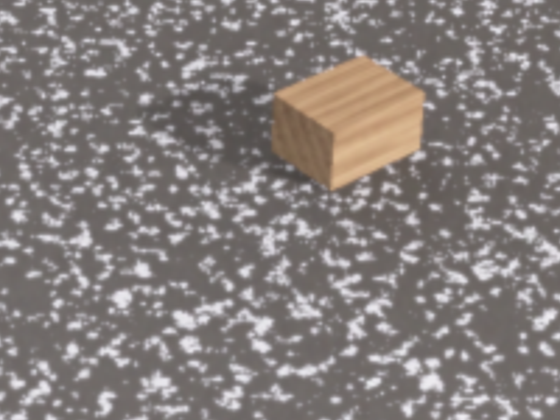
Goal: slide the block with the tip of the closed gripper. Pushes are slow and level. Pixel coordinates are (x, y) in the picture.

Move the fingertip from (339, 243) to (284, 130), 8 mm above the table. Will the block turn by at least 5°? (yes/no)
yes
